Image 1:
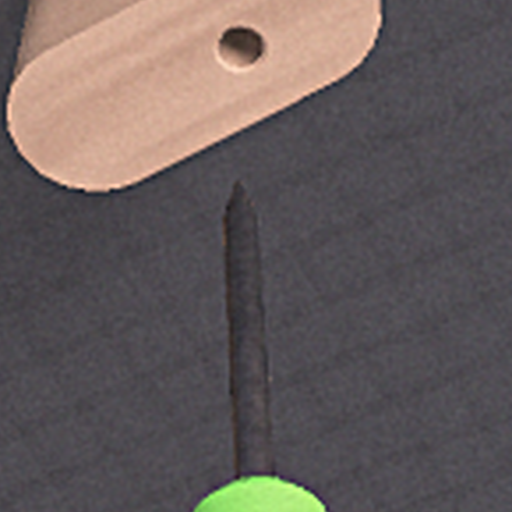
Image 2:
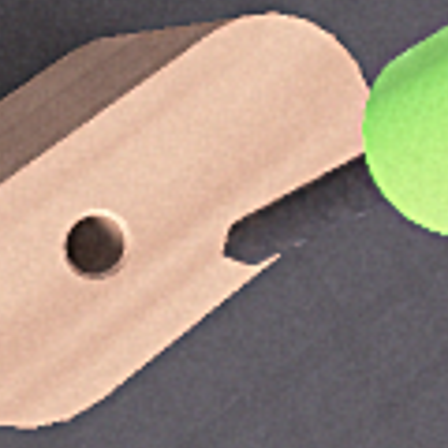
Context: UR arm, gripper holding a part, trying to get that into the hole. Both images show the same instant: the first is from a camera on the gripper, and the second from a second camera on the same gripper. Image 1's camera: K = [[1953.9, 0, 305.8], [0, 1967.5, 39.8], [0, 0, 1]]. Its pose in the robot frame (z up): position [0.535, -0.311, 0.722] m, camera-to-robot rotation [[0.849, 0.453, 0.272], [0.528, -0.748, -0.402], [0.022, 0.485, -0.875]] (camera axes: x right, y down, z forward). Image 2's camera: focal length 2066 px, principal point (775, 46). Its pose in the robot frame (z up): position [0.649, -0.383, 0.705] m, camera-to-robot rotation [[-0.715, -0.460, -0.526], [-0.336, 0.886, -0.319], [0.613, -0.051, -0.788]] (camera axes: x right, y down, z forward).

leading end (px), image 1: (238, 182)
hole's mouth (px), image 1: (240, 49)
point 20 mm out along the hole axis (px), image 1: (238, 144)
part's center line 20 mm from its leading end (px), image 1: (246, 334)
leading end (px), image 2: (226, 253)
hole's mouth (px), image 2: (97, 244)
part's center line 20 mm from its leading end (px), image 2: (324, 203)
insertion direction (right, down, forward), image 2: [-0.61, 0.05, 0.79]
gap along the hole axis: 27.1 mm
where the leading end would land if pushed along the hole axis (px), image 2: (97, 244)
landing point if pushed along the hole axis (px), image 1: (240, 49)
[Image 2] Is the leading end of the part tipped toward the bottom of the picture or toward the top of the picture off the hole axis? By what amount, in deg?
down, 11°
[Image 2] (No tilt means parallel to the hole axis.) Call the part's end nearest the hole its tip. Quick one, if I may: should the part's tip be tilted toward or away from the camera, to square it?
Toward
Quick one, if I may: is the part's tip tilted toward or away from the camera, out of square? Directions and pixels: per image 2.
Away
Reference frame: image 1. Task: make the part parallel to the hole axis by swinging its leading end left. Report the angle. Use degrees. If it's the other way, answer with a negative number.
-3
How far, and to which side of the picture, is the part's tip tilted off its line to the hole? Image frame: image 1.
3° to the left
